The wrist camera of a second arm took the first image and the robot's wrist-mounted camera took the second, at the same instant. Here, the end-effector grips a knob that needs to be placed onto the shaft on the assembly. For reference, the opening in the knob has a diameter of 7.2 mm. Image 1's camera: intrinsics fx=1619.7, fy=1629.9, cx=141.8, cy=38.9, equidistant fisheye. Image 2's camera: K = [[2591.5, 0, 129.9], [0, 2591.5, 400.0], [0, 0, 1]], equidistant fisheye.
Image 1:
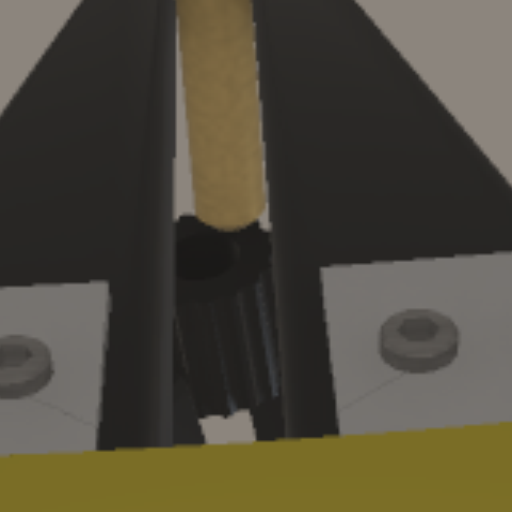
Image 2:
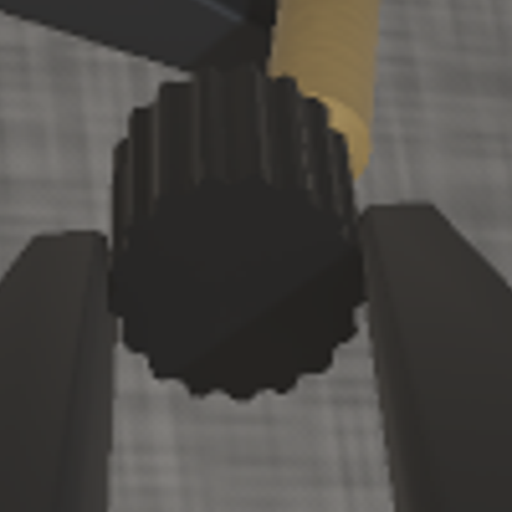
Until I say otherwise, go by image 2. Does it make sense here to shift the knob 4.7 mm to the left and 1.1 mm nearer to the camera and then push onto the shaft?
No. That move goes the wrong way. Tilt the knob's back end 6 degrees to the left and 2 degrees further from the camera, pivoting on its leading end. Shift the knob 4.7 mm to the right and 1.1 mm nearer to the camera. Then guide it straight on.
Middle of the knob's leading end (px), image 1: [201, 256]
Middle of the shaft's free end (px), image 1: [231, 219]
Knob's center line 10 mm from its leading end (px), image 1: [216, 334]
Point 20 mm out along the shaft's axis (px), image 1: [243, 382]
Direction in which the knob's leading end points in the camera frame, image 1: [-0.17, -0.85, -0.50]
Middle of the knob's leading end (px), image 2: [231, 172]
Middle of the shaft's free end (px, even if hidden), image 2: [312, 157]
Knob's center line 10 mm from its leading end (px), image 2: [235, 251]
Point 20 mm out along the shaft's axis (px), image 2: [292, 329]
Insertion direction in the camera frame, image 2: [0.11, -0.54, 0.83]
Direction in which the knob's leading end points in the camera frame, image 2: [0.01, -0.52, 0.85]
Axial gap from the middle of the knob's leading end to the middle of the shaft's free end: 1.4 mm
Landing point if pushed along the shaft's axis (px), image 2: [233, 161]
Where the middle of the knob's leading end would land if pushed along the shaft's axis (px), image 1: [200, 243]
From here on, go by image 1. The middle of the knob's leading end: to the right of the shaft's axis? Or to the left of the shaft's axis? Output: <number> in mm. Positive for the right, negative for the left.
-3.1
